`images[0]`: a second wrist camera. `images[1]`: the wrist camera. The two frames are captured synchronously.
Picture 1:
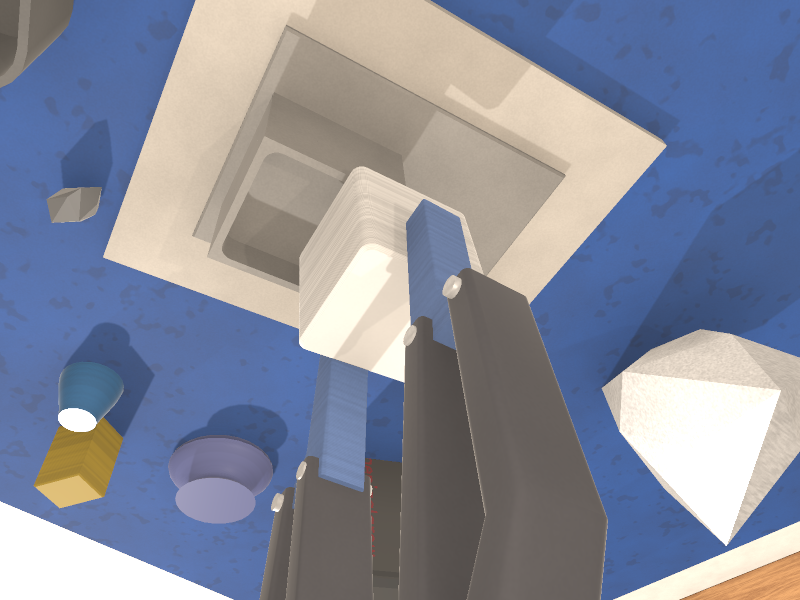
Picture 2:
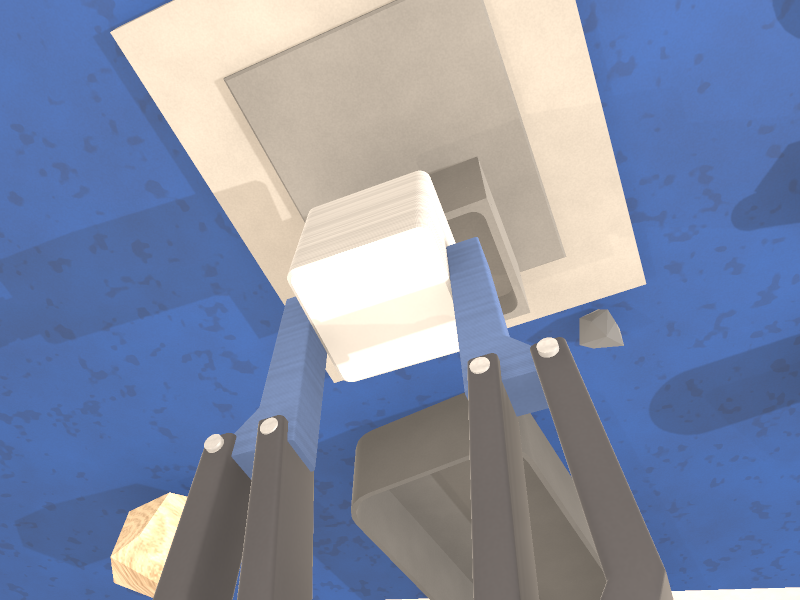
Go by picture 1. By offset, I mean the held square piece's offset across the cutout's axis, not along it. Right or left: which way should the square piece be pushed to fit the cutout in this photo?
It should be pushed to the left.

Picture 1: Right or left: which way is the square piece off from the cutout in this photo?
It's off to the right.

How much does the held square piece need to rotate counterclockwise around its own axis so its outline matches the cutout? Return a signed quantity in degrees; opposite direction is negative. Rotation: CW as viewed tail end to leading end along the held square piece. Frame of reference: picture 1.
1

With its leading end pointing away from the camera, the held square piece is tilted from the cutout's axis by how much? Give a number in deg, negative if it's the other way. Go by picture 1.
-1

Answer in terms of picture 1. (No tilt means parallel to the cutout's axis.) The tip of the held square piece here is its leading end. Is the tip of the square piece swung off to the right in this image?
No.

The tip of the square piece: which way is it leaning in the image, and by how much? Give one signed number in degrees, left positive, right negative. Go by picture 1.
3°
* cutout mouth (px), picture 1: [305, 230]
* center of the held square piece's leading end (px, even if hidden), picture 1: [381, 237]
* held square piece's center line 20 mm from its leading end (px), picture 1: [387, 275]
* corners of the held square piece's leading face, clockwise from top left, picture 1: [358, 165], [463, 215], [401, 298], [300, 258]
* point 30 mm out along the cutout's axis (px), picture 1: [300, 287]
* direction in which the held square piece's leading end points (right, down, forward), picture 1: [-0.11, -0.65, 0.75]
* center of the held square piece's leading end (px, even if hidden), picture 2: [388, 243]
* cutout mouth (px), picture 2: [441, 281]
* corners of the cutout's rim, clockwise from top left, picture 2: [358, 252], [481, 207], [520, 309], [407, 345]
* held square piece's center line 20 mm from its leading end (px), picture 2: [386, 273]
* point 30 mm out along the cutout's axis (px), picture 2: [446, 335]
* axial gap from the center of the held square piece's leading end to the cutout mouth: 2.2 mm
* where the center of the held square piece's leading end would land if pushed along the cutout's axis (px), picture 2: [389, 239]
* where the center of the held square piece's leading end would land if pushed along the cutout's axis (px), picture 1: [381, 233]

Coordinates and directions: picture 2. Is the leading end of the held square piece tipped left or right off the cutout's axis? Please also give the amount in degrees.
1° right
